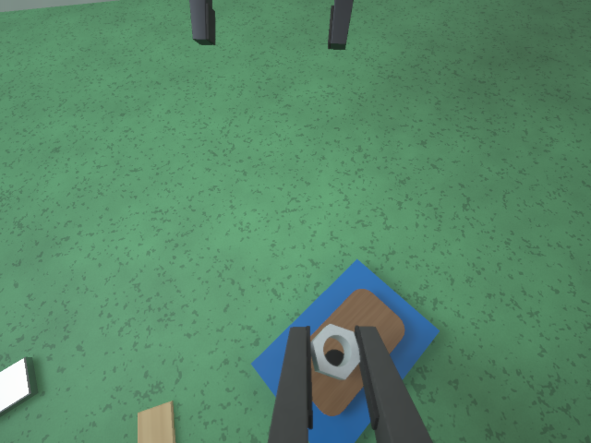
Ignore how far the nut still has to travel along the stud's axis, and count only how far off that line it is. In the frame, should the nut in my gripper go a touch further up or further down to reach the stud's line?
down
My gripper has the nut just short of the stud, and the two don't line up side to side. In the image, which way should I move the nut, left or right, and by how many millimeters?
Right, 2 mm
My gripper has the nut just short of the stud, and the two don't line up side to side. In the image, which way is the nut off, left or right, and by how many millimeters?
Left, 2 mm
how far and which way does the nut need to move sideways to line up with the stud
2 mm right
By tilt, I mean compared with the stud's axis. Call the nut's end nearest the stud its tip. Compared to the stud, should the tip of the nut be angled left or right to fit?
Right.
